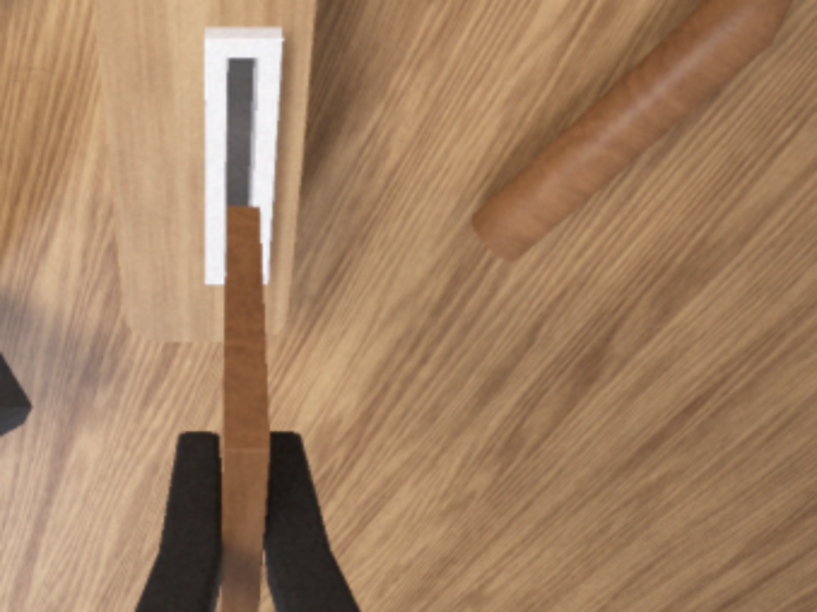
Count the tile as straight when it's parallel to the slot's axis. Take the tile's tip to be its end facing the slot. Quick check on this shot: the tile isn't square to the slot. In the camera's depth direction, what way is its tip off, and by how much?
Away from the camera, 2°
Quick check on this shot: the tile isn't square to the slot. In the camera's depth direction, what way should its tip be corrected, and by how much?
Toward the camera, 2°
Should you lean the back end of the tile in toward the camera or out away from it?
away
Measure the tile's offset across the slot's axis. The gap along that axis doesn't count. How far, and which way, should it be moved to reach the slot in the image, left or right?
1.3 mm right
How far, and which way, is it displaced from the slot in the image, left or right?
1.3 mm left
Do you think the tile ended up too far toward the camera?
No
